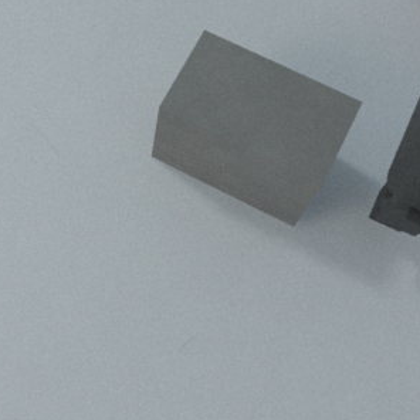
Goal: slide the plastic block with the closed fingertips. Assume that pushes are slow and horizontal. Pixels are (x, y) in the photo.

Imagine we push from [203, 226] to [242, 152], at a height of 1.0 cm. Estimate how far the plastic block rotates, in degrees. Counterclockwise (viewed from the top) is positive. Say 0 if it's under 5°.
0
